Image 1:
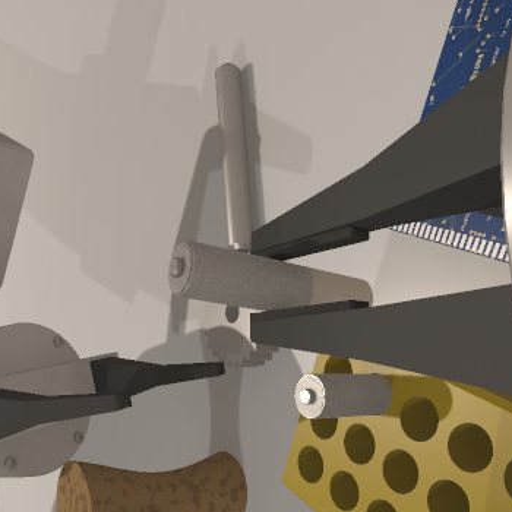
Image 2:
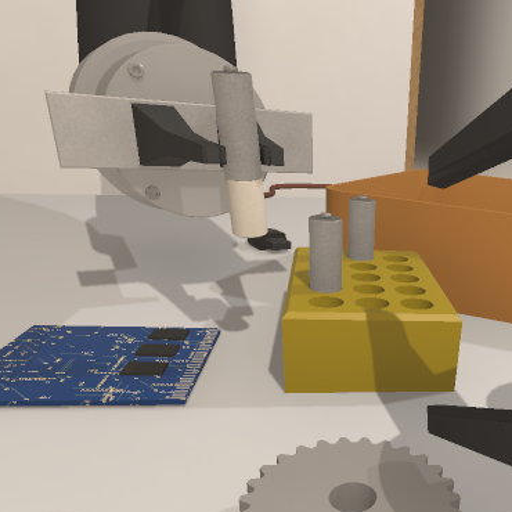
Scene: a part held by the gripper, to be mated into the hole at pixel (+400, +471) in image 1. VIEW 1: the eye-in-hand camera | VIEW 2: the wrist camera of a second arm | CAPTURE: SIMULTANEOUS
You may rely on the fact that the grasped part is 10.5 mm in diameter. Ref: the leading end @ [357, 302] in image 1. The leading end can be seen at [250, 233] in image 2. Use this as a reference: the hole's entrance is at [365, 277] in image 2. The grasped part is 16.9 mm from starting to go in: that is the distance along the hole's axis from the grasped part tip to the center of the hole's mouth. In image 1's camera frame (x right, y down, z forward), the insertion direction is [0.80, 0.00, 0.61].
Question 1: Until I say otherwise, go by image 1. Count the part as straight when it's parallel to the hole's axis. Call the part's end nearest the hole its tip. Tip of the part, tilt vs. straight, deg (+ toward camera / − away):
4°
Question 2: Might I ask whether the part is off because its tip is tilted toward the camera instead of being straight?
Yes
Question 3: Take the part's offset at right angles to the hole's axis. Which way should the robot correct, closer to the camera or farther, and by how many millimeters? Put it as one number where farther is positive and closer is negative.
+3.3 mm
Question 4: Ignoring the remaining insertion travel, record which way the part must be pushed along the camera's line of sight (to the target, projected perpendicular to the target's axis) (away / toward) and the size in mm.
Away, 3.3 mm
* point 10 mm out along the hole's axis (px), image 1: [372, 476]
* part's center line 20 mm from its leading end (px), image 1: [285, 288]
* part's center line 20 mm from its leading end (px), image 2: [242, 165]
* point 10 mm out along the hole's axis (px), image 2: [366, 249]
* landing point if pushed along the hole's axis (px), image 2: [253, 285]
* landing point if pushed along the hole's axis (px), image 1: [405, 307]
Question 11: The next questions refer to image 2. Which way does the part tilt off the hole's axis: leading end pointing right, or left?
right
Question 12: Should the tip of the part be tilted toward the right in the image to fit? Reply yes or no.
no
